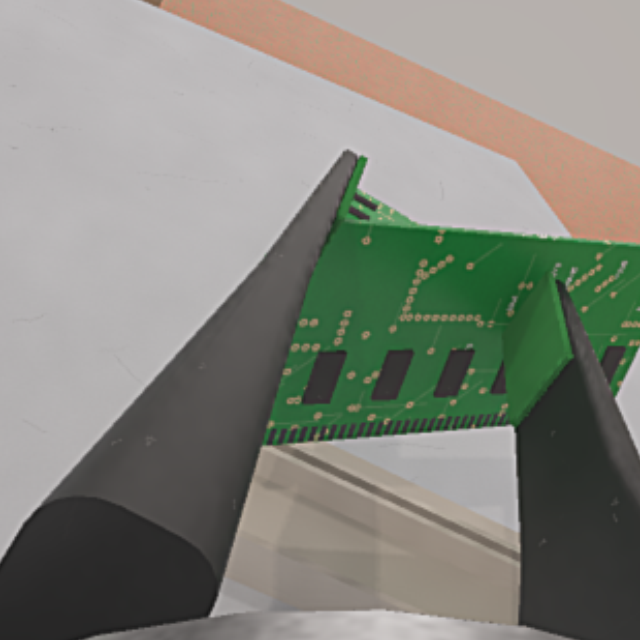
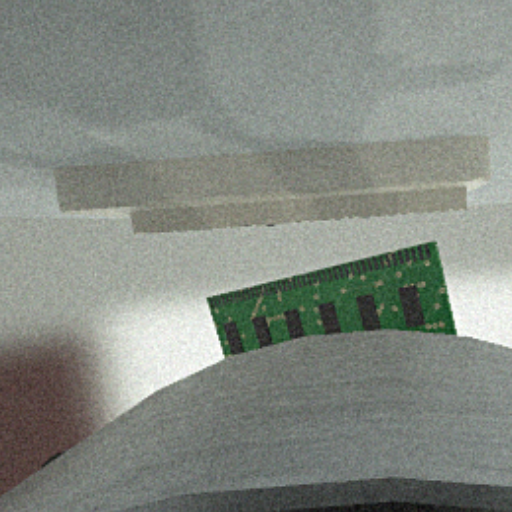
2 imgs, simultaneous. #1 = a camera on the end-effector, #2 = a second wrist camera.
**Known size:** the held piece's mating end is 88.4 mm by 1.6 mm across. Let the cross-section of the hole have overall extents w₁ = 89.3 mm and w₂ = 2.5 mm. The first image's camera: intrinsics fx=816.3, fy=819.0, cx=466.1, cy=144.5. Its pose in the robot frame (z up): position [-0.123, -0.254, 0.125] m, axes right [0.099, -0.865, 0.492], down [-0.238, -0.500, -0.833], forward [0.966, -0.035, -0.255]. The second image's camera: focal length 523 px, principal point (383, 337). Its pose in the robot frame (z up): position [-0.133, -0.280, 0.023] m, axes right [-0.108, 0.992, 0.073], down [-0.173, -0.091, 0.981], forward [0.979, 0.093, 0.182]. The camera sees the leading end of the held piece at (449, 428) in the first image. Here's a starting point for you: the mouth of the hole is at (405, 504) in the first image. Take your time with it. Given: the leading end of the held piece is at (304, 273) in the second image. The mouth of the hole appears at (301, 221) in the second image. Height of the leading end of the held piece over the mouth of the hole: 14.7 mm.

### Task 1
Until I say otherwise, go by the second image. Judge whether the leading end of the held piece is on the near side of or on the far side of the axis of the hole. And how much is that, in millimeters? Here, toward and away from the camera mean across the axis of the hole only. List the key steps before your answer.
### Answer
The second image: leading end at (304, 273), hole at (301, 221)
The first image: leading end at (449, 428), hole at (405, 504)
Let g be the gap along the axis, d the offset away from the second image's camera, and s the offset to the right in the second image
s ≈ -0.6 mm
In the second image it looks 15.1 mm out along the axis: 1.0 g + 0.05 d = 15.1
In the first image it looks 16.8 mm out along the axis: 0.8 g + 0.59 d - 0.1 s = 16.8
Solving: g = 14.7 mm, d = 8.5 mm
=> 8.5 mm to the far side
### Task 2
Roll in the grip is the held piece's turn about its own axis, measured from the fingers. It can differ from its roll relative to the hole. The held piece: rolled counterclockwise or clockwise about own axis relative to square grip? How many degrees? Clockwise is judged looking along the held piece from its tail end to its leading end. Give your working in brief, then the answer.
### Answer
Across its leading end, its midline runs from (211, 296) to (427, 242)
Square in the fingers, that would run from (171, 306) to (440, 238)
So it's rolled about 30° counterclockwise
=> 30° counterclockwise
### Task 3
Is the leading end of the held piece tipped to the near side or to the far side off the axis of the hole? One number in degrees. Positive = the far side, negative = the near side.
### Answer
3
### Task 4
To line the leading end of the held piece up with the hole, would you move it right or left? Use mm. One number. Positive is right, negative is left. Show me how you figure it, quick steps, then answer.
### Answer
Leading end at (304, 273), hole at (301, 221)
Gap along the axis ≈ 14.7 mm
Pushed straight in, it lands at (299, 223)
Its miss has a component of 2.0 px left
Scale that way ≈ 3.5 px/mm
Offset = 2.0 / 3.5 = 0.6 mm
=> 0.6
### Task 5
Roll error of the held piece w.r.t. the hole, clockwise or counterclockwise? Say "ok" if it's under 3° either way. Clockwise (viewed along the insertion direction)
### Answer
counterclockwise
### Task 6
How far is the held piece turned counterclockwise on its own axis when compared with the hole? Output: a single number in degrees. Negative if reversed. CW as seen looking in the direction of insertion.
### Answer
30
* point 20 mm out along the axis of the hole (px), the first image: (453, 431)
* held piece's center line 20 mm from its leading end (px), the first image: (482, 349)
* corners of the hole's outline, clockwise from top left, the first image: (212, 409), (585, 584), (587, 593), (208, 417)
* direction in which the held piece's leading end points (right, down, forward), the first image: [-0.34, 0.89, 0.29]
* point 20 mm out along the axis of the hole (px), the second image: (308, 292)
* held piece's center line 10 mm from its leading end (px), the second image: (313, 305)
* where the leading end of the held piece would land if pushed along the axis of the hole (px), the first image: (416, 480)
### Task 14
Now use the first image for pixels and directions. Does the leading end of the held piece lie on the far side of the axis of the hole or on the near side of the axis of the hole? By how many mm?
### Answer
8.4 mm to the far side
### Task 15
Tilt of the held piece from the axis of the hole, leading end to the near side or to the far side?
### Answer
far side
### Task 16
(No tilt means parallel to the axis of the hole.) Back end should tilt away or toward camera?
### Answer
away
